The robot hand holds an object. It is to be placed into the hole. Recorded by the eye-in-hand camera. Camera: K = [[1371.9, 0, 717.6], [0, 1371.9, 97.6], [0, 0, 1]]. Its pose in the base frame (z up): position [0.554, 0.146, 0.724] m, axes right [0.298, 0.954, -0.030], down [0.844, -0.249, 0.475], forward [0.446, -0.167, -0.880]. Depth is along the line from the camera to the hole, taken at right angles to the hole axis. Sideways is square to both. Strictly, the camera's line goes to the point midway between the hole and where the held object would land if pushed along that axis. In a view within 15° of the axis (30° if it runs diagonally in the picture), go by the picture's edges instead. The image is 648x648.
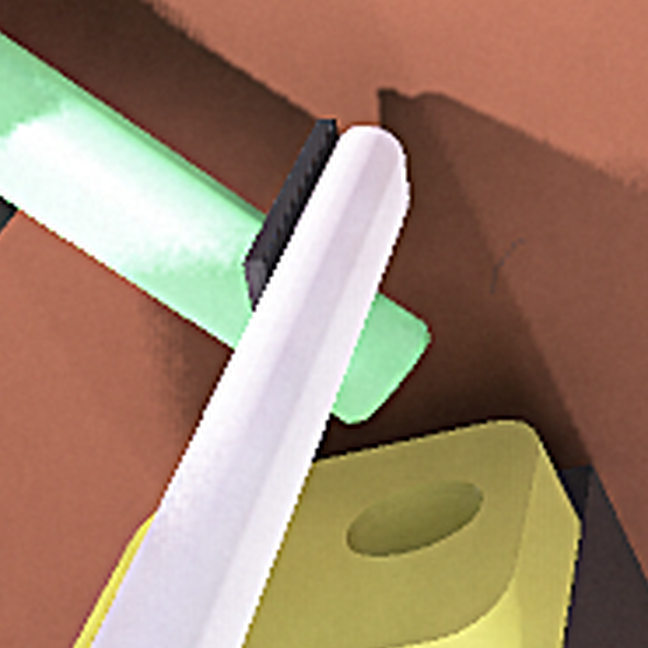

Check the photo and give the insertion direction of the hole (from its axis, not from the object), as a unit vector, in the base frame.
[1.00, 0.00, 0.00]

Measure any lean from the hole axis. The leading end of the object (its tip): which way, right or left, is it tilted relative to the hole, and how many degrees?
Right, 26.0°

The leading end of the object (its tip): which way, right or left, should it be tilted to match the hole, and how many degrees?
Left, 26.0°

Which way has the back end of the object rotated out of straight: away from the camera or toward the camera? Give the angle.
Away from the camera, 22.3°

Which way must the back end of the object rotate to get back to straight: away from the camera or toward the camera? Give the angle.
Toward the camera, 22.3°

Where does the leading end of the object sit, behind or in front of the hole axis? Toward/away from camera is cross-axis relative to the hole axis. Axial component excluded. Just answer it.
in front

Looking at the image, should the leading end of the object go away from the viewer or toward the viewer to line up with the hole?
away

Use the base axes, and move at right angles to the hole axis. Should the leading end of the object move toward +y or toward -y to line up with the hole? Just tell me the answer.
-y

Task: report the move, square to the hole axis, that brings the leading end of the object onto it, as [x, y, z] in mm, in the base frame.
[0.0, -6.2, -1.2]

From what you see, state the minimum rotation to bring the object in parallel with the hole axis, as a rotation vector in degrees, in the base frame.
[0, 4, -33]

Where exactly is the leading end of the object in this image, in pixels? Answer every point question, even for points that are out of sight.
(394,379)

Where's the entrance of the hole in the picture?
(414,517)

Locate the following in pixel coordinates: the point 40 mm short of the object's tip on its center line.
(28,133)

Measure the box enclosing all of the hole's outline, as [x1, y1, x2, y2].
[345, 480, 482, 556]

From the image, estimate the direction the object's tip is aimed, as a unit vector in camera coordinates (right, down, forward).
[0.77, 0.60, 0.22]

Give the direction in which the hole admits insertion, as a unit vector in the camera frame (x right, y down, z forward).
[0.30, 0.84, 0.45]

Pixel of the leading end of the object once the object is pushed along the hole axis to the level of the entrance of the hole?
(467,514)
